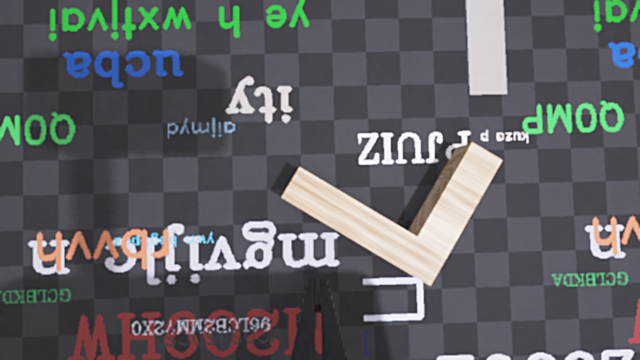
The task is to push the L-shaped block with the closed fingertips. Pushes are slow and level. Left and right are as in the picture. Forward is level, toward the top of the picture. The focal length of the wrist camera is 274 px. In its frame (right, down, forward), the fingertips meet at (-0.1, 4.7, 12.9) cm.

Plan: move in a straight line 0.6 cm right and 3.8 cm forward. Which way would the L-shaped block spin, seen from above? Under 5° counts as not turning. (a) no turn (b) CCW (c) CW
c

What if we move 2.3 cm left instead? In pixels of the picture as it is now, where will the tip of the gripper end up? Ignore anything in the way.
(269, 281)

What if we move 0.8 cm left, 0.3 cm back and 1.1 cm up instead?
(299, 296)

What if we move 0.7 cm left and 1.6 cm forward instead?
(303, 246)
